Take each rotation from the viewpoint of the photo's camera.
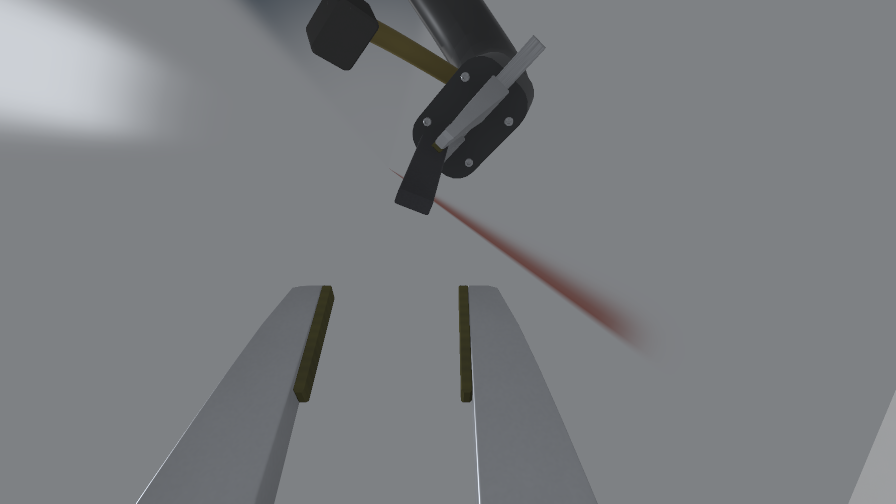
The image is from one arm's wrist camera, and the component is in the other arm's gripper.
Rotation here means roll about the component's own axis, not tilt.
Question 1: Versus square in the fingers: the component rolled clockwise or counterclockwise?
counterclockwise
